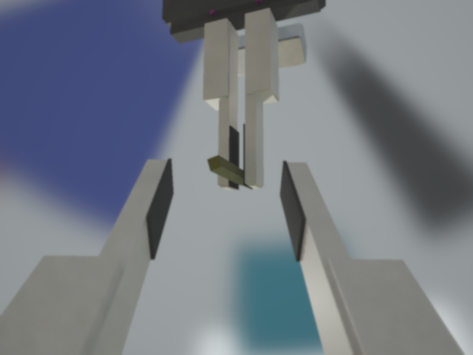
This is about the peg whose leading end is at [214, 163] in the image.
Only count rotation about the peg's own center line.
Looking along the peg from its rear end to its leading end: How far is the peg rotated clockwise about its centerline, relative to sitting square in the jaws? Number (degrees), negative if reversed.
17

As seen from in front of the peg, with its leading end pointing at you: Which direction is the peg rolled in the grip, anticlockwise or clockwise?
Anticlockwise

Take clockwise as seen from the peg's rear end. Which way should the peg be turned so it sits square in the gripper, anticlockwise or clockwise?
Anticlockwise
